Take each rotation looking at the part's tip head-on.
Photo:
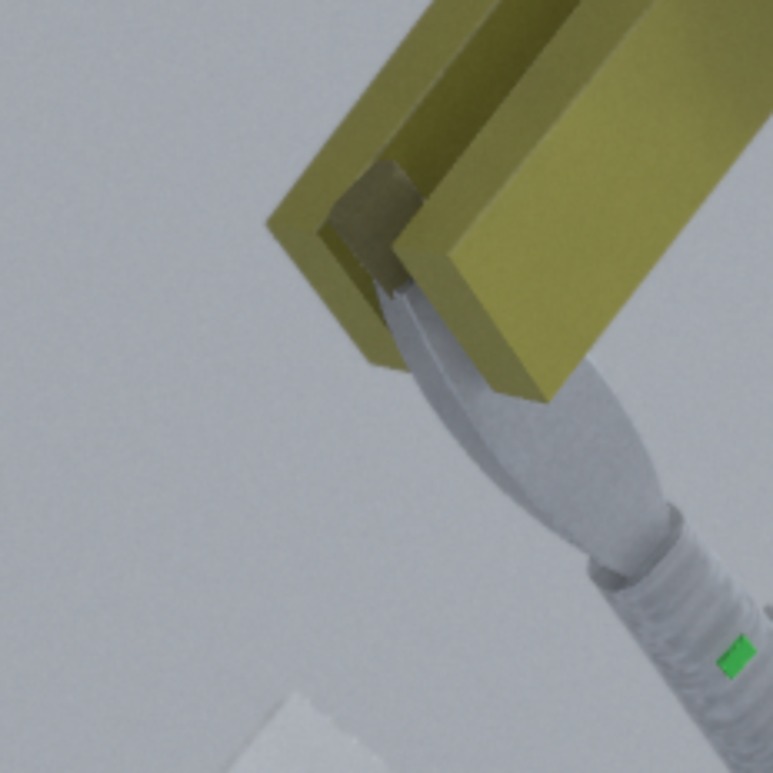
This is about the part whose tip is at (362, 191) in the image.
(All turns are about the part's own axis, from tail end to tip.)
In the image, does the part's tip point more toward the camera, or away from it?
toward
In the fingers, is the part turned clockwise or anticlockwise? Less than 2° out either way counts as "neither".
clockwise
